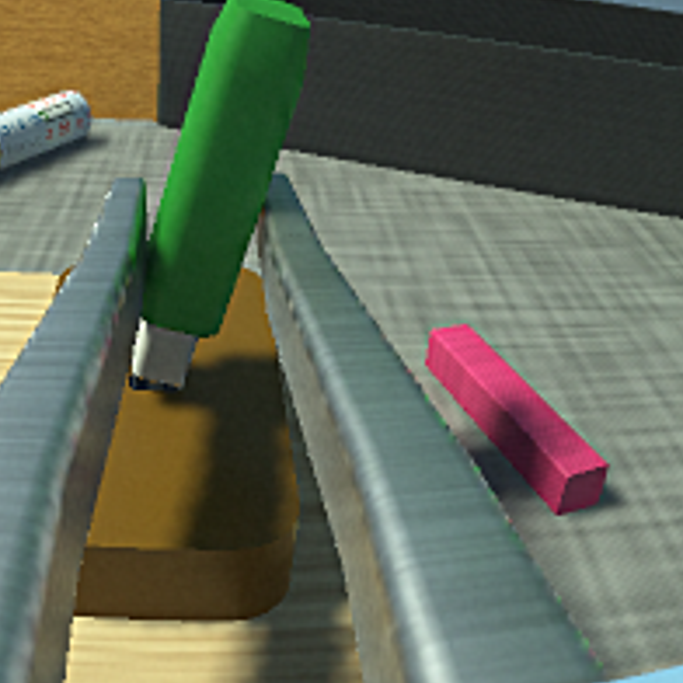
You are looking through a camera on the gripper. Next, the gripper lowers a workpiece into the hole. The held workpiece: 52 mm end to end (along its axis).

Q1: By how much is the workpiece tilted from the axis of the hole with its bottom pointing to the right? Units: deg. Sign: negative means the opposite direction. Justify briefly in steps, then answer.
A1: Bottom at (158, 359)
50 mm back along its center line: (265, 21)
If it were straight, that would be at (166, 7)
The difference has a component of 100.0 px to the right
At about 8.15 px/mm, that's 100.0 / 8.15 = 12.3 mm
Its tail end leans asin(12.3 / 50) = 14° that way, so its bottom points to the left
=> -14
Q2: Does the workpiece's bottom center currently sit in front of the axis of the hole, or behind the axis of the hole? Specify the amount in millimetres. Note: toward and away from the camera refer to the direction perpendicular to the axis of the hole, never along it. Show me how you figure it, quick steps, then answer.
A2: Bottom at (158, 359), hole at (156, 367)
Gap along the axis ≈ 3.9 mm
Pushed straight in, it lands at (158, 382)
Its miss has a component of 14.8 px toward the viewer
Scale that way ≈ 3.8 px/mm
Offset = 14.8 / 3.8 = 3.9 mm
=> 3.9 mm in front
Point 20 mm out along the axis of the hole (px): (159, 246)
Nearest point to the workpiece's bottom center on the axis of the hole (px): (157, 345)
